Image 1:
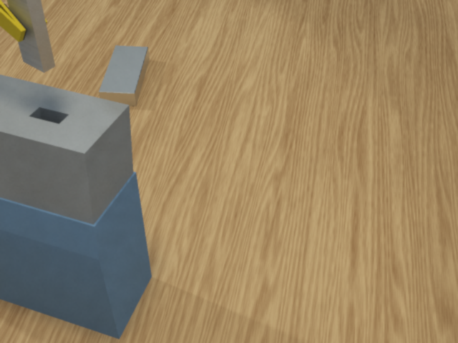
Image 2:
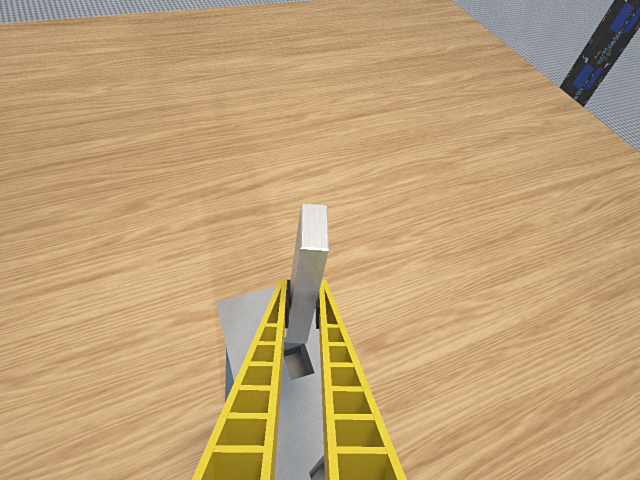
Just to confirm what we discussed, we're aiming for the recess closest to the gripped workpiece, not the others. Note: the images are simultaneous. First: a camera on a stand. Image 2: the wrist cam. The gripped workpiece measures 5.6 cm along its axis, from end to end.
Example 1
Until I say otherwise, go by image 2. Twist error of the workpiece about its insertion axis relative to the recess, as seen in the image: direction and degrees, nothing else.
clockwise 17.9°
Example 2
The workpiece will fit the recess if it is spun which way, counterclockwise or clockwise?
counterclockwise
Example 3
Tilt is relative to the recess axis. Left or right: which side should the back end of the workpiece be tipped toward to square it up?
Left
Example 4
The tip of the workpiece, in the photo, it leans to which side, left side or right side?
left
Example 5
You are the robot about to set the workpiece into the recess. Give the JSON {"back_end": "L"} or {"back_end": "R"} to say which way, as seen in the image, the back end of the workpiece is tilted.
{"back_end": "R"}
